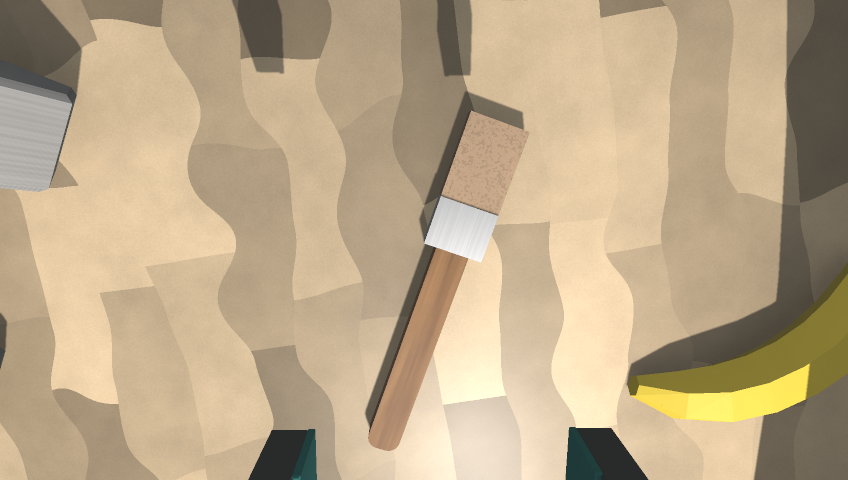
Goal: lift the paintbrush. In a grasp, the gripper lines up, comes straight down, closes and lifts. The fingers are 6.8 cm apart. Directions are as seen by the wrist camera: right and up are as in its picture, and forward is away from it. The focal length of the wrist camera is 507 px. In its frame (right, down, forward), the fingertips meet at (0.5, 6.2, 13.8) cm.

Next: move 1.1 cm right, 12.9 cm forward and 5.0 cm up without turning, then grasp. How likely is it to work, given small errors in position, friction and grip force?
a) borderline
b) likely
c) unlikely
a

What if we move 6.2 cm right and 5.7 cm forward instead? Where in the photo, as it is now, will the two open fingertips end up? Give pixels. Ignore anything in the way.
(510, 401) and (684, 400)

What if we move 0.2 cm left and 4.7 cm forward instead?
(339, 409) and (524, 408)

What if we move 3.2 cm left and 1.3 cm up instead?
(198, 419) and (449, 417)
